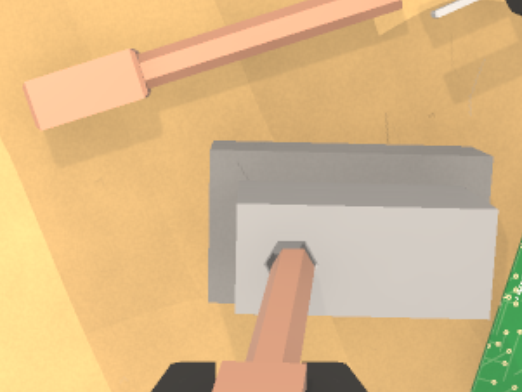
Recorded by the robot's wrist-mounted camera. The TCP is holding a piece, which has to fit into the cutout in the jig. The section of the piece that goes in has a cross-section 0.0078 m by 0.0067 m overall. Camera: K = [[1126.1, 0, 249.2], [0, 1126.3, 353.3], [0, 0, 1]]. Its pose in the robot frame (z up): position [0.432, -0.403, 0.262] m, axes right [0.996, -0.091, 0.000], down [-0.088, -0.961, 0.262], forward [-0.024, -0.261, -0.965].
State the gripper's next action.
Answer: Swing the piece's tail end 6° right and 6° up in the image, pivoting on its leading end. Then slide it straight in.

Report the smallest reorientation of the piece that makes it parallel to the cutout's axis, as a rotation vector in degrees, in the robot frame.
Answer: [-6, 6, 0]

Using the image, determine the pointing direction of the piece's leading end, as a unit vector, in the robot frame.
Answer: [0.11, 0.10, -0.99]

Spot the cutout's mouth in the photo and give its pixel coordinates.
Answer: (291, 264)

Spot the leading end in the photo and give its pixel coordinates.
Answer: (293, 267)

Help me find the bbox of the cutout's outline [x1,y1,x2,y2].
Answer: [267, 242, 314, 285]

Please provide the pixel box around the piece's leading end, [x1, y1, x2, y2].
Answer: [272, 248, 313, 285]

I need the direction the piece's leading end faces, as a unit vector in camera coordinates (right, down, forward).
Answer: [0.10, -0.37, 0.92]

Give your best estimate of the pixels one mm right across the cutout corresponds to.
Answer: 5.5

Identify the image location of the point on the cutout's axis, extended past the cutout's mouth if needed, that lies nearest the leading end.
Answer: (291, 267)

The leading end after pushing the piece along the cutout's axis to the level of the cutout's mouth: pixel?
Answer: (292, 264)

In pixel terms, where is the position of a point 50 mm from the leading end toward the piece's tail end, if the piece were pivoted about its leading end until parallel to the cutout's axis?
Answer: (306, 336)
